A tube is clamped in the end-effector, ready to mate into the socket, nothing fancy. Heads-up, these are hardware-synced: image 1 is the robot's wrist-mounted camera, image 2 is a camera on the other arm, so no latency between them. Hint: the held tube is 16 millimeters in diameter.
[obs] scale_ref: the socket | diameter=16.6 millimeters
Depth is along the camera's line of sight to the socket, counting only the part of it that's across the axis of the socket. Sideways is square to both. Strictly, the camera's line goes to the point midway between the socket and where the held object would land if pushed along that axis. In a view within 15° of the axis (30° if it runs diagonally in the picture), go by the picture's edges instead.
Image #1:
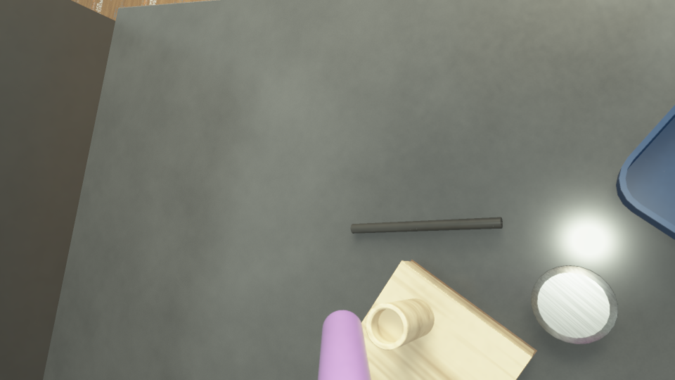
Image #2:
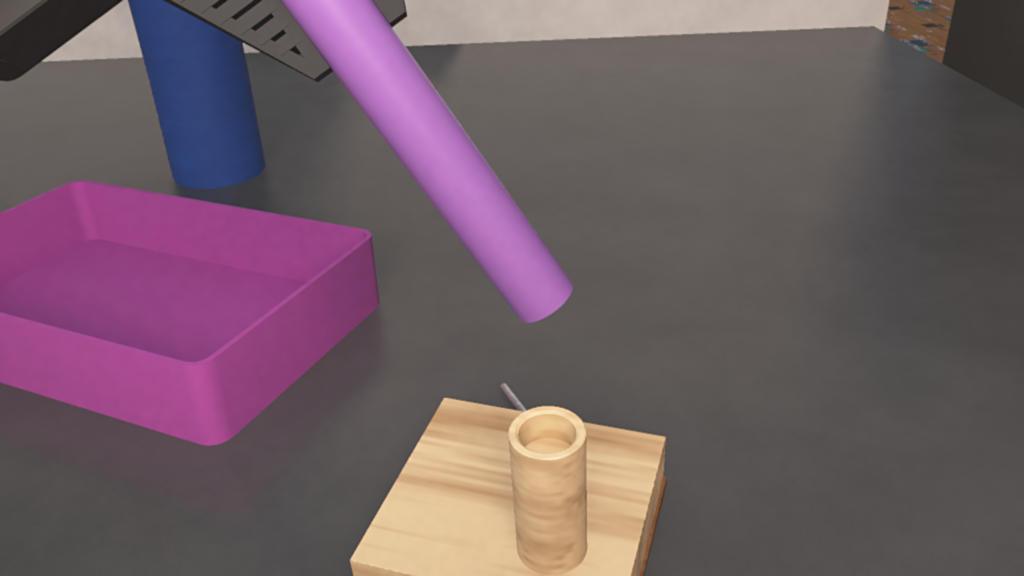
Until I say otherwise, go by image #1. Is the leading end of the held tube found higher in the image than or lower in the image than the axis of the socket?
Higher
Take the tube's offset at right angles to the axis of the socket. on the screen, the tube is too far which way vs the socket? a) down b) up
b
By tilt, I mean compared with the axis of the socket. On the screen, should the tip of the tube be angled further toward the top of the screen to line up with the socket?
No
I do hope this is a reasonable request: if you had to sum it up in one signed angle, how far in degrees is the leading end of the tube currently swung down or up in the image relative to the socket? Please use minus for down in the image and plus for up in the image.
+21°
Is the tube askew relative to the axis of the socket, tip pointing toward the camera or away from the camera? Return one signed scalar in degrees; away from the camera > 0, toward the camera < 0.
+23
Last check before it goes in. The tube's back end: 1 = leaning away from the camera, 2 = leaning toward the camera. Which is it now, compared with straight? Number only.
2
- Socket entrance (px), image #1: (385, 326)
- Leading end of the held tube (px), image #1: (342, 330)
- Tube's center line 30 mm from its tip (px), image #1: (343, 364)
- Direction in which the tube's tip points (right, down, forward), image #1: [0.00, -0.05, 1.00]
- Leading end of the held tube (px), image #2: (545, 300)
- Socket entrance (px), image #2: (547, 431)
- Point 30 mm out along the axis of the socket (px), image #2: (543, 346)
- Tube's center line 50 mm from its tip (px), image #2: (428, 140)
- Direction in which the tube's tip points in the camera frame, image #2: [0.55, 0.74, 0.38]
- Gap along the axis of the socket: 47.2 mm
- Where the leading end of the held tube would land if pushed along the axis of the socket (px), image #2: (551, 440)
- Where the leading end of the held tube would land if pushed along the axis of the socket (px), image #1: (386, 318)
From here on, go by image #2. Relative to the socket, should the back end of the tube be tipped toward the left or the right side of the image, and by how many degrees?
Toward the right side, 30 degrees
